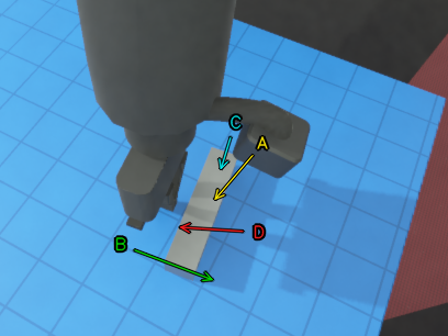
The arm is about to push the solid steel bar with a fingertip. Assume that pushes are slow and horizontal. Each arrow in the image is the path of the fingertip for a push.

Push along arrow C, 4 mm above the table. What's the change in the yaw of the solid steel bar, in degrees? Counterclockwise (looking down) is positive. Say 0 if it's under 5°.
0
